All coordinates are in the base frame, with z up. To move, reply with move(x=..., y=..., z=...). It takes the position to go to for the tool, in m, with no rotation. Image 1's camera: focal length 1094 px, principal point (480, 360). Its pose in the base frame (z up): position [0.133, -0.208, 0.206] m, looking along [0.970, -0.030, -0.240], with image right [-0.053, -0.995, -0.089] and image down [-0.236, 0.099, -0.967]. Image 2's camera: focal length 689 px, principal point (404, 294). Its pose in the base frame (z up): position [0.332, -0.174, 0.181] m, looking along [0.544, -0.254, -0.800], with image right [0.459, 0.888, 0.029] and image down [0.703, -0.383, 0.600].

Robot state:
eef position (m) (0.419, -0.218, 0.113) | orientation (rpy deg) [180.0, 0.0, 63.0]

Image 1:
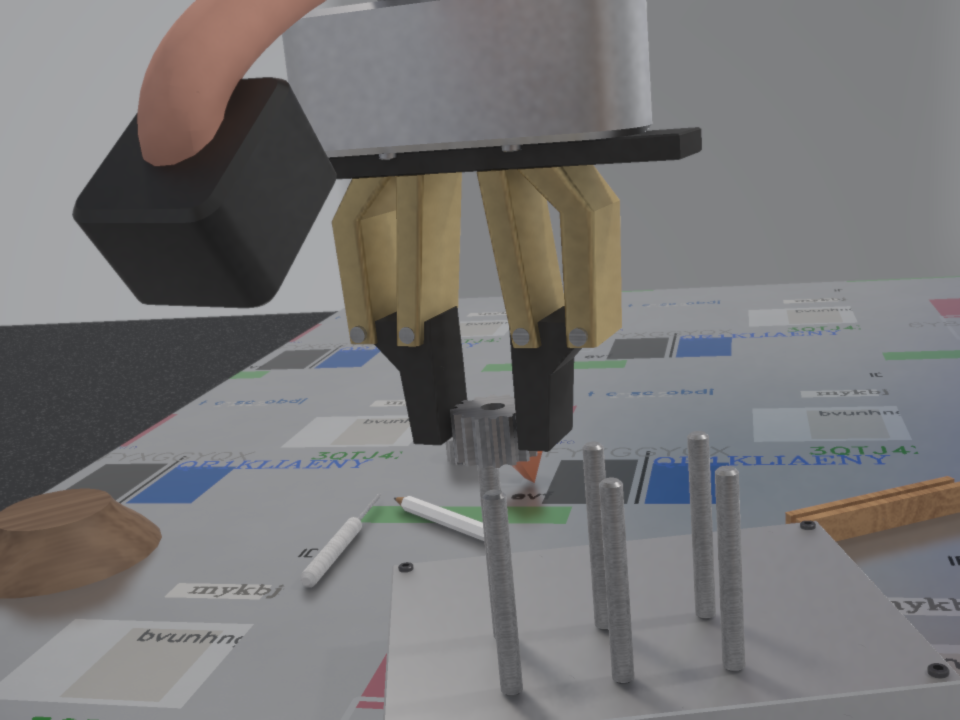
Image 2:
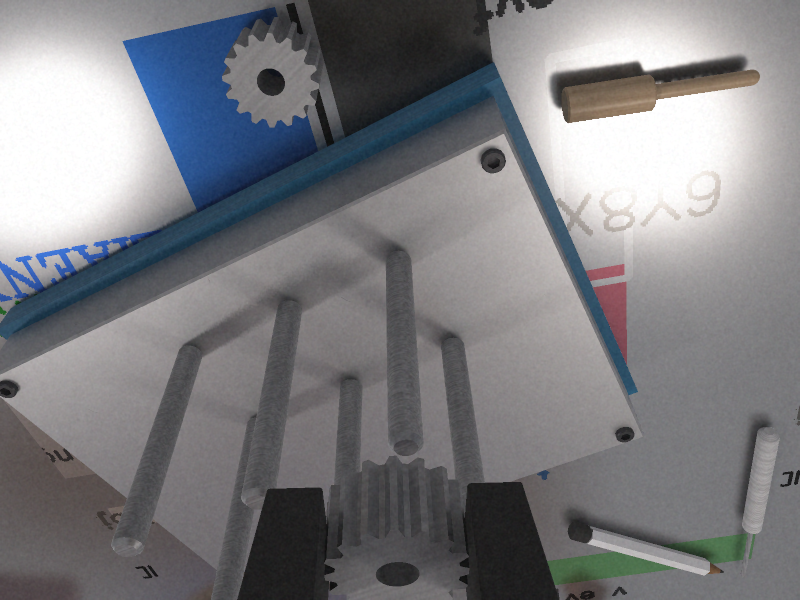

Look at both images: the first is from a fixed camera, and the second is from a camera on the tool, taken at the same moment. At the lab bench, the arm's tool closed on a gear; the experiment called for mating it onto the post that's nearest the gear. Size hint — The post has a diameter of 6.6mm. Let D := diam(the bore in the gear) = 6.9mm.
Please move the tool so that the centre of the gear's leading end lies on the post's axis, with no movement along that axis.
move(x=0.420, y=-0.216, z=0.113)

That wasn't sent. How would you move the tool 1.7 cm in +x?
move(x=0.436, y=-0.218, z=0.113)

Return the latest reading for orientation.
[180.0, 0.0, 63.0]
